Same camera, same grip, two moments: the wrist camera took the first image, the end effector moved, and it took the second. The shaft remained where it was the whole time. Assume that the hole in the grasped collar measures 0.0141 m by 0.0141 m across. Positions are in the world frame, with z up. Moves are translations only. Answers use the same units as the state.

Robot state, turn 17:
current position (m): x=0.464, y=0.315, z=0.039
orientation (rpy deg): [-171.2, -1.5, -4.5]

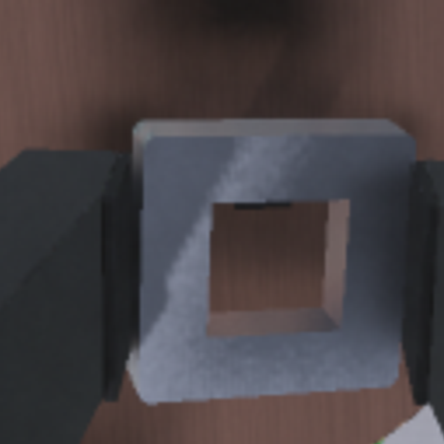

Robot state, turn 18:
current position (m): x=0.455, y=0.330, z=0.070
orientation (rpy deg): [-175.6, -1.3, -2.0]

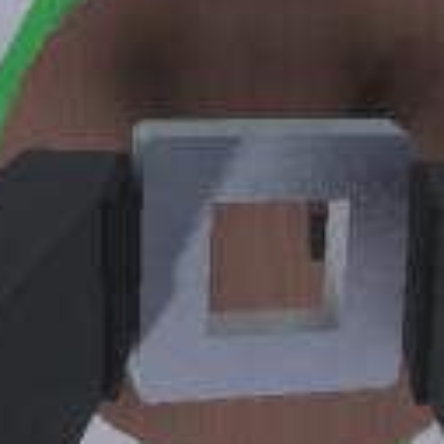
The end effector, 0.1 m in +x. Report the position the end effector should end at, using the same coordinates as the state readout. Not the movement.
x=0.555, y=0.330, z=0.070

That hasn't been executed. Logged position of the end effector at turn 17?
x=0.464, y=0.315, z=0.039
